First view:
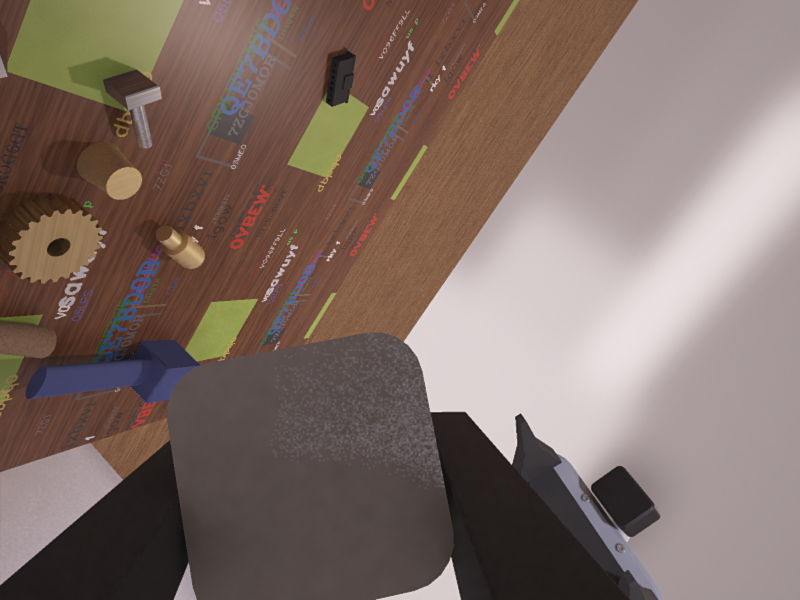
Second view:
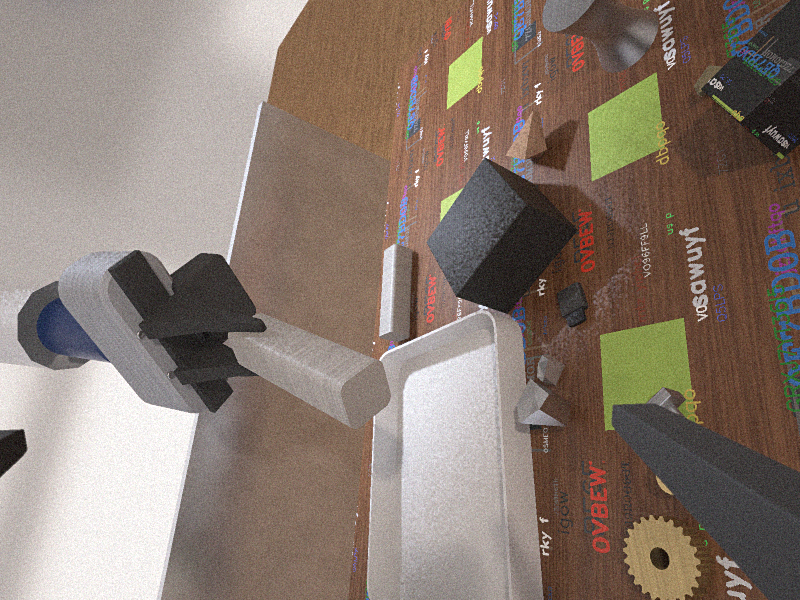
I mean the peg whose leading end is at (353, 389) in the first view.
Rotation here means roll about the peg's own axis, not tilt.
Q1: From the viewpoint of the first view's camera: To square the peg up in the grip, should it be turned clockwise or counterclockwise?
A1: Clockwise
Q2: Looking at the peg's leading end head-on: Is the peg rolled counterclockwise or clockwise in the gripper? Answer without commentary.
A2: Clockwise
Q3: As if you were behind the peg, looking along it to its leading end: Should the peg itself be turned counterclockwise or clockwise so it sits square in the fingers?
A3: Clockwise
